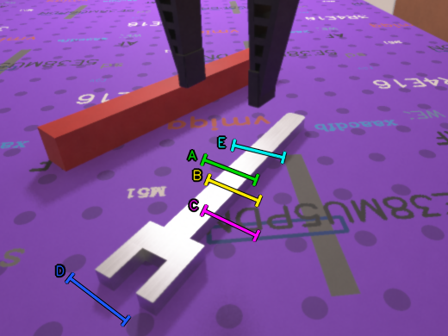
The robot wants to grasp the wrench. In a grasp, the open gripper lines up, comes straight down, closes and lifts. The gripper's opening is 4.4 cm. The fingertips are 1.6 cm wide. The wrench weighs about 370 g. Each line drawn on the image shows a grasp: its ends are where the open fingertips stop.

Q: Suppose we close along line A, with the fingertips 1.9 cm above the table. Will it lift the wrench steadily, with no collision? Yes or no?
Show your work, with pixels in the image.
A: Open fingertips: [203, 159] and [255, 179]
Way in: clear.
Between the pads: nothing. They close 0.8 cm short of it.
Answer: No
